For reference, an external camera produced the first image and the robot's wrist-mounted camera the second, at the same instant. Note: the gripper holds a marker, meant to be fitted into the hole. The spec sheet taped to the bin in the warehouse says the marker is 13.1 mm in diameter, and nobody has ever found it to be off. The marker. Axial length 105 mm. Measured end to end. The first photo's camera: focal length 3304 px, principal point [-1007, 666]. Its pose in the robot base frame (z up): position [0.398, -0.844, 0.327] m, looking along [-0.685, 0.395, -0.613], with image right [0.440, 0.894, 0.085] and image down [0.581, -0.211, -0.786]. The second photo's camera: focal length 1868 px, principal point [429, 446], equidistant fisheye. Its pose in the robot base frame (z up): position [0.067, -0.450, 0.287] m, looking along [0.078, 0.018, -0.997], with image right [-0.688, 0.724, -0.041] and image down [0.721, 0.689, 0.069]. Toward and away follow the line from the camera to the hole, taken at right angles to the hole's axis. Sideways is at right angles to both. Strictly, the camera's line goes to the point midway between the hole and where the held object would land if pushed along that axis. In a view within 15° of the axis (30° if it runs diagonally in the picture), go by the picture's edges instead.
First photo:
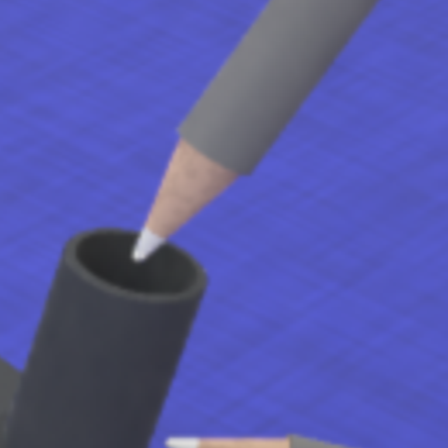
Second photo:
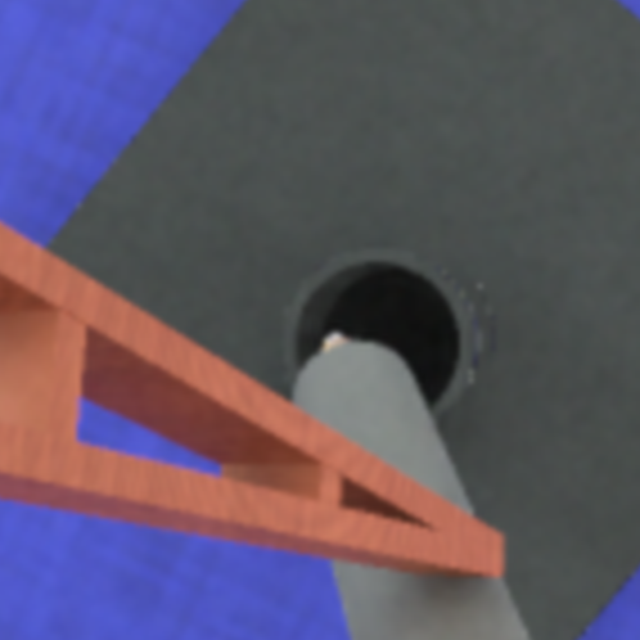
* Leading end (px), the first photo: [136, 258]
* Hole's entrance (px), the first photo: [136, 263]
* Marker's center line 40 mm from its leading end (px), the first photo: [293, 43]
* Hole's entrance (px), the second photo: [376, 344]
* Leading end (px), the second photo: [334, 340]
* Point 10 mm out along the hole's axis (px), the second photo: [370, 345]
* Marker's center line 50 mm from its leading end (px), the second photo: [393, 513]
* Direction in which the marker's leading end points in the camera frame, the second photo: [-0.15, -0.36, 0.92]
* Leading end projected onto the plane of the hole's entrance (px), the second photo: [336, 340]
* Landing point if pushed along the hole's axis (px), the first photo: [130, 275]
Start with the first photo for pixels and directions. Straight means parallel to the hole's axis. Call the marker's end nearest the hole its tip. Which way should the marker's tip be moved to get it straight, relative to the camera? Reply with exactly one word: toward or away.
away
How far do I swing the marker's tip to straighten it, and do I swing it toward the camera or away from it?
12.8°, away from the camera
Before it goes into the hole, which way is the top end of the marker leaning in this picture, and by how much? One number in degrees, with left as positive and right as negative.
-16.6°
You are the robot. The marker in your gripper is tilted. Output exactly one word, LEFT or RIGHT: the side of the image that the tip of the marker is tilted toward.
LEFT
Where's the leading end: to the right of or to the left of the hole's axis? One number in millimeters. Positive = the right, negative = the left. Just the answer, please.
-0.1
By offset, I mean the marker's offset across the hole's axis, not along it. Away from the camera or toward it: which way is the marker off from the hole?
toward
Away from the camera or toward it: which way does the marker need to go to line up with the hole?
away
